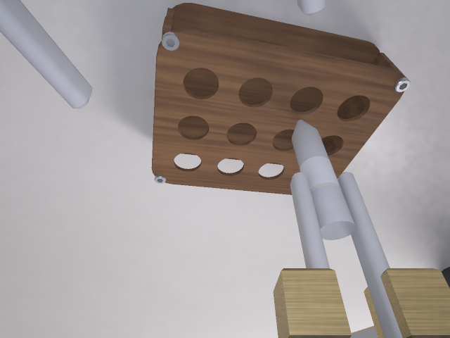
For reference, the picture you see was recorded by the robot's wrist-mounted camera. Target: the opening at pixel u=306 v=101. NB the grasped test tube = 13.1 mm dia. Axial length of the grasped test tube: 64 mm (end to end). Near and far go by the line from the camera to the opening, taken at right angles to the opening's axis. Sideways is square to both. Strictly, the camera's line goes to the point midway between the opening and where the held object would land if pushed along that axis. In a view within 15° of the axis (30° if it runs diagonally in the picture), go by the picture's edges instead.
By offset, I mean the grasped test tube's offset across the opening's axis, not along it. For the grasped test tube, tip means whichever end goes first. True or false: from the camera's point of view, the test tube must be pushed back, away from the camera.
False
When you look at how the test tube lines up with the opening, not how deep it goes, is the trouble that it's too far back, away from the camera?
Yes
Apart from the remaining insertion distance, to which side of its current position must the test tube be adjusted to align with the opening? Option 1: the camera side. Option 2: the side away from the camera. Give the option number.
1
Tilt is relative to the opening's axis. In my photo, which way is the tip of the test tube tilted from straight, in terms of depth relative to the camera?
Away from the camera
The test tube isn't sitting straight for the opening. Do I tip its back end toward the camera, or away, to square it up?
Away
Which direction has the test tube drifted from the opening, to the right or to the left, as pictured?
It has drifted to the left.
